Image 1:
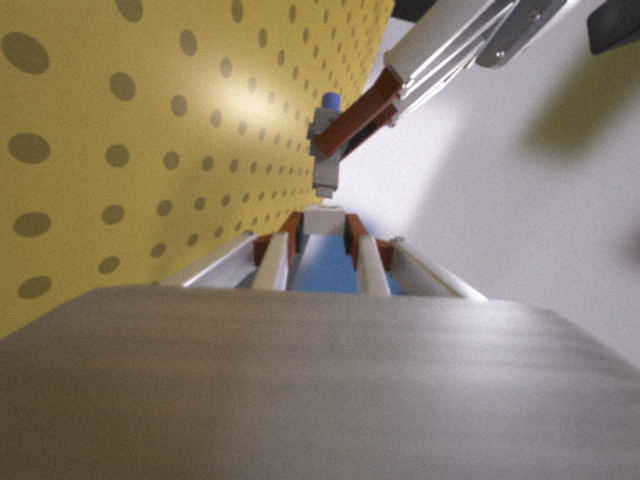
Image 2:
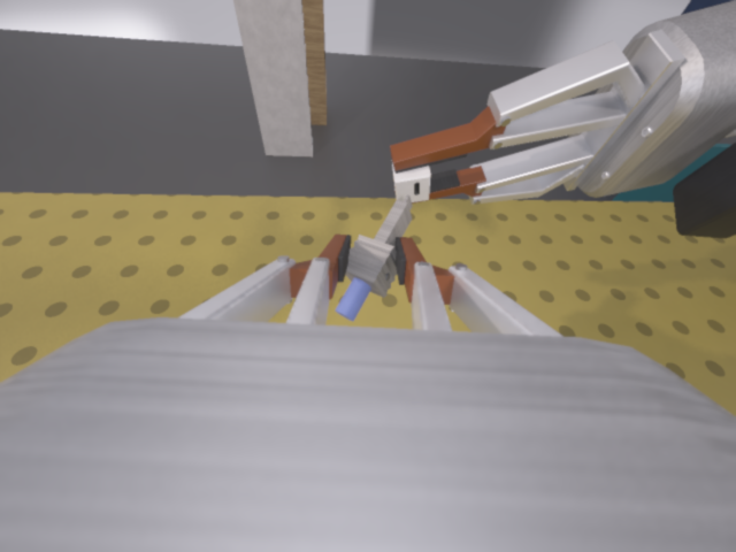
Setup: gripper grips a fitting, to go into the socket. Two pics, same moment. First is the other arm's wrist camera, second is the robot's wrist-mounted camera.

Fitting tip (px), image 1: (324, 197)
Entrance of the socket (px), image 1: (328, 207)
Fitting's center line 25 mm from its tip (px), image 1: (326, 163)
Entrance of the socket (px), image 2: (417, 189)
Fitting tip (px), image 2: (409, 200)
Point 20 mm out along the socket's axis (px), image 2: (421, 217)
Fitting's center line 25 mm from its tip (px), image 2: (391, 233)
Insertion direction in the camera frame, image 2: [-0.07, -0.94, 0.34]
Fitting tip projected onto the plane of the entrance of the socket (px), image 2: (408, 193)
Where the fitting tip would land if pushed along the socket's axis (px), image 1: (323, 205)
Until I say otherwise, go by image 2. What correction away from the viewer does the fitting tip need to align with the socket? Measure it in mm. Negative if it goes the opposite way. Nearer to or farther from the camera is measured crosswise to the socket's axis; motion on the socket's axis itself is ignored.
-2
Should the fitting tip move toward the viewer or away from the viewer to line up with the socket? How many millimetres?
2 mm toward
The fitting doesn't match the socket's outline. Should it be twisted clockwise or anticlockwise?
clockwise
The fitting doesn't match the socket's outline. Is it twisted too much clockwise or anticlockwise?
anticlockwise
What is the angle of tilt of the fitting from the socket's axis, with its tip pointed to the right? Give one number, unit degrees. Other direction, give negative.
32.7
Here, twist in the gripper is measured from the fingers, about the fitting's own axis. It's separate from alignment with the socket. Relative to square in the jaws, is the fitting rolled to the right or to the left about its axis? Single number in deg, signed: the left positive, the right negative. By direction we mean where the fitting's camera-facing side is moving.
19.1
